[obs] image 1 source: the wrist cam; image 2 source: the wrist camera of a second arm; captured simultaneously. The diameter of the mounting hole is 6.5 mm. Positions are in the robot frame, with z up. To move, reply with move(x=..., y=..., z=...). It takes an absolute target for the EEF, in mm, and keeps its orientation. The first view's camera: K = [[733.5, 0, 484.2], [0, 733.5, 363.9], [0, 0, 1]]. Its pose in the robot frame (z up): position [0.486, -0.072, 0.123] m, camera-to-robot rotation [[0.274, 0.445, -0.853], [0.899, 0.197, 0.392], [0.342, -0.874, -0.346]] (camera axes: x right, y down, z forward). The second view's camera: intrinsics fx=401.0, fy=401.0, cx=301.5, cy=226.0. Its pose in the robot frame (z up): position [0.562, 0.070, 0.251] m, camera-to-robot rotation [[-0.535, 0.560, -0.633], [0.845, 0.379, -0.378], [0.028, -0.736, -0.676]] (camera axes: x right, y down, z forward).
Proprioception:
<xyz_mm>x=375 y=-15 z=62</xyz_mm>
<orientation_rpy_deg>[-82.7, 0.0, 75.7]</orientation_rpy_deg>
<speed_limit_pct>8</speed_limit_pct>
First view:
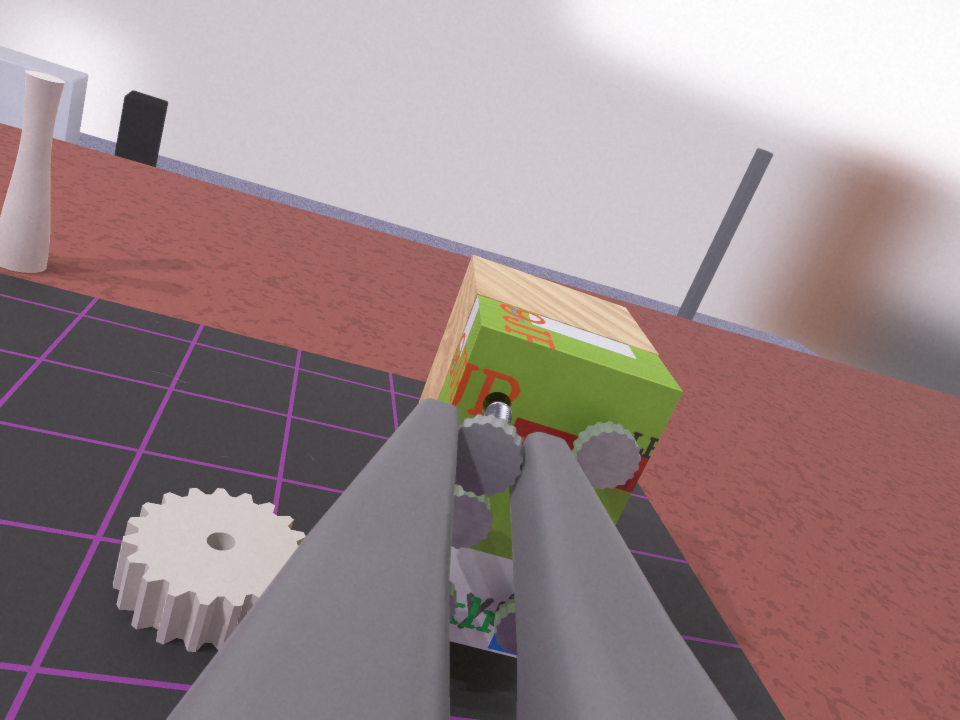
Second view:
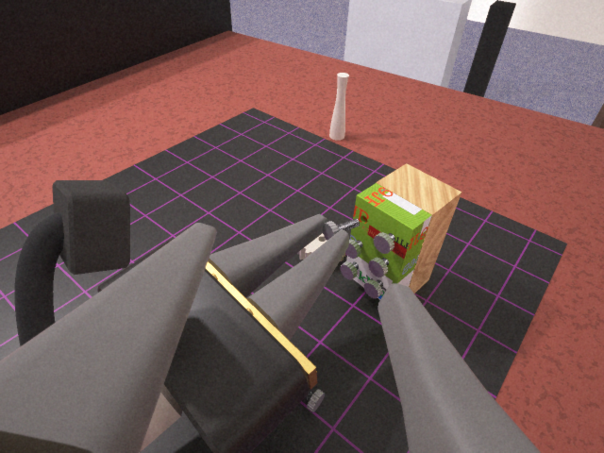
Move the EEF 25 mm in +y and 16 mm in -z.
move(x=375, y=10, z=46)
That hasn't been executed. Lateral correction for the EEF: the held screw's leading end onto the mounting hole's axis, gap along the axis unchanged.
move(x=375, y=-15, z=61)
